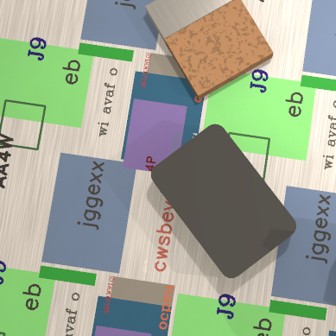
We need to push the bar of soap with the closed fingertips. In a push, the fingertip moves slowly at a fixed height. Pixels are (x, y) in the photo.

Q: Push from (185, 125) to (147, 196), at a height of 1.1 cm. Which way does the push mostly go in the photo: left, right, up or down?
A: down

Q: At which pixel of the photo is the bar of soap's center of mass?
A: (223, 202)

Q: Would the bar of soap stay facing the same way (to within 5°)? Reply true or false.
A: false
